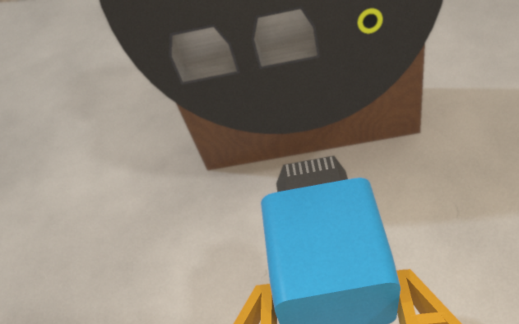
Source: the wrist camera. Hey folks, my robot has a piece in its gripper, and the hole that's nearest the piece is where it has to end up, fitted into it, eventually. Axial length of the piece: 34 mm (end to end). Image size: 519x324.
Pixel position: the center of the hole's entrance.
x=284, y=38

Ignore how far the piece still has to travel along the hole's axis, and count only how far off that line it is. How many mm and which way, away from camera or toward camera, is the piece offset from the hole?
6.4 mm away from the camera.

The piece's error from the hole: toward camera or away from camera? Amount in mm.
Away from camera, 6.4 mm.

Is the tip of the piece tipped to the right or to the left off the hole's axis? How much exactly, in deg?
Left, 4°

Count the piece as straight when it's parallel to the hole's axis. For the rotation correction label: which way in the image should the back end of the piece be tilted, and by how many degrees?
Left, 4°

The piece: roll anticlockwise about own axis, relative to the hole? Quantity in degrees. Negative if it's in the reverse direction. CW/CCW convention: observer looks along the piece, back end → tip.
-3

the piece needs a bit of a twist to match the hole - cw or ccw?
ccw

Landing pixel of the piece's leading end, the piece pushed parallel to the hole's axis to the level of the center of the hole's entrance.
x=297, y=57

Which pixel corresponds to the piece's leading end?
x=311, y=180

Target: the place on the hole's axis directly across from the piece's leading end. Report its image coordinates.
x=295, y=161

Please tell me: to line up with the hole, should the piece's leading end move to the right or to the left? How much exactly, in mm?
Left, 3.1 mm

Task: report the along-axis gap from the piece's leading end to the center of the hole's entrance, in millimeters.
50.6 mm

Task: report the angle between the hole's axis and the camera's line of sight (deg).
29°

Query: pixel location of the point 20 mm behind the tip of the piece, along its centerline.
x=325, y=251
